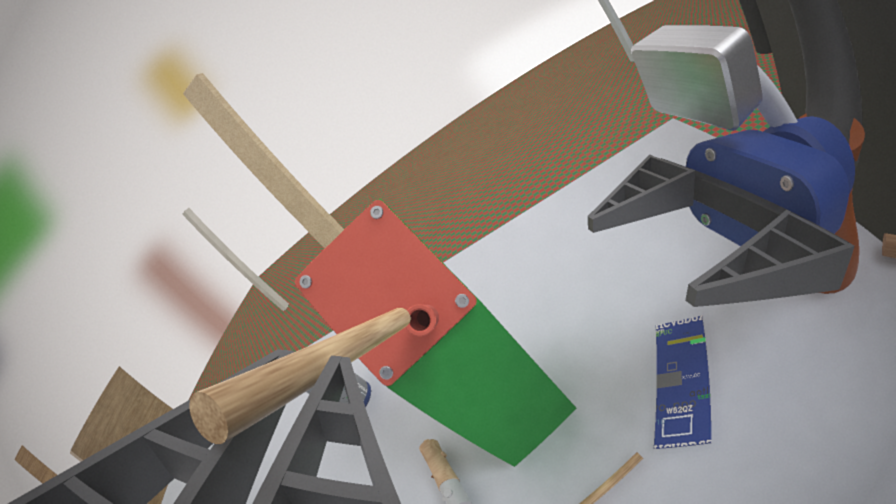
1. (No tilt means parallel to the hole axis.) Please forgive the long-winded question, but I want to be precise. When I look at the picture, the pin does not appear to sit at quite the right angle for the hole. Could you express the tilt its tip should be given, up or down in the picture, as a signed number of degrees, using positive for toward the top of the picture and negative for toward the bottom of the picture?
-7°

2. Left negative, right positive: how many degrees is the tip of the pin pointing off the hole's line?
8°

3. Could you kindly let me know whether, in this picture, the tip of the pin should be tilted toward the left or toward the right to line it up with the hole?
The tip should be tilted toward the left.

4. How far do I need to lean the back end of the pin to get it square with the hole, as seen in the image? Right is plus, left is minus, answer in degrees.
8°

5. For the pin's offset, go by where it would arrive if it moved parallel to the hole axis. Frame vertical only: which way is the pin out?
Toward the top

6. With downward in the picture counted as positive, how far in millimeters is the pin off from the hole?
-1 mm

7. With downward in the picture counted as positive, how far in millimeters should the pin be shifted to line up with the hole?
+1 mm

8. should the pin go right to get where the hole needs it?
yes

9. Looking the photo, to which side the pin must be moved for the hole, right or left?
Right
